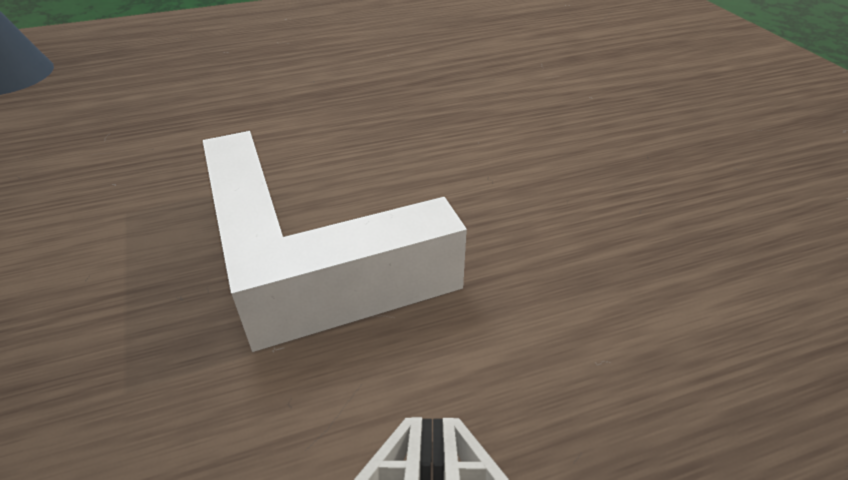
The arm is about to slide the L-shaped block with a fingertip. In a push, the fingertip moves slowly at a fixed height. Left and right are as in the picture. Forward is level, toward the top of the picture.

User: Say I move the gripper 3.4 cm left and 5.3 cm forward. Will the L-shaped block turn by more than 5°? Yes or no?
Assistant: No
